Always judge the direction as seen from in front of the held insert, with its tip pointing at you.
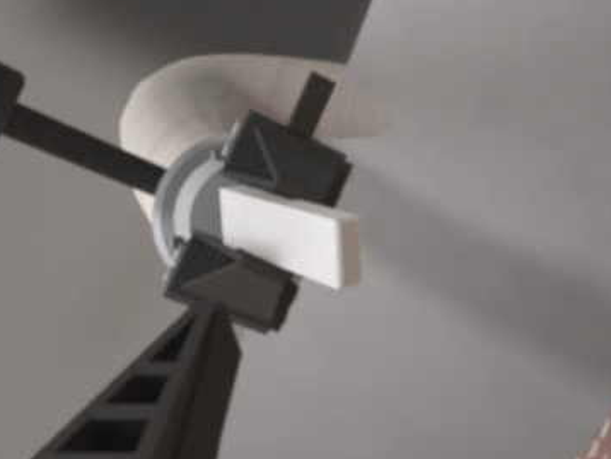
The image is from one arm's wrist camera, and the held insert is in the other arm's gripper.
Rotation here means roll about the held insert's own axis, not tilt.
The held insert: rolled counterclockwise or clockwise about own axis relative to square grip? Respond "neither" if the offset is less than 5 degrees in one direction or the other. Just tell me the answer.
counterclockwise
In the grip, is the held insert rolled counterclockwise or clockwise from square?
counterclockwise
